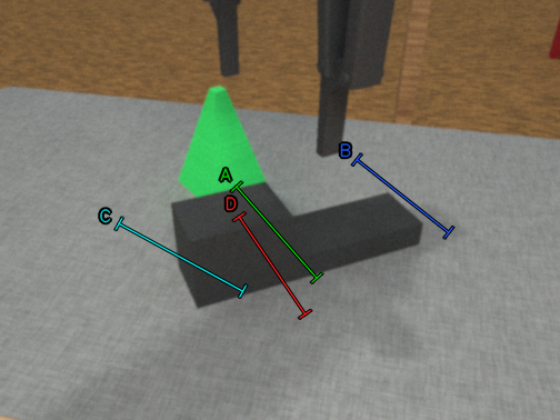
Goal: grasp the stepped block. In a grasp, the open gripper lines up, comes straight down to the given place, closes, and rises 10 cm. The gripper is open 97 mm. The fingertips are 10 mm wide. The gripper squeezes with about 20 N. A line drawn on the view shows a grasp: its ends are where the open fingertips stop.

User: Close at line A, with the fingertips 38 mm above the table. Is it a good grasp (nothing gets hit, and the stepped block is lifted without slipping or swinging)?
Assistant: Yes
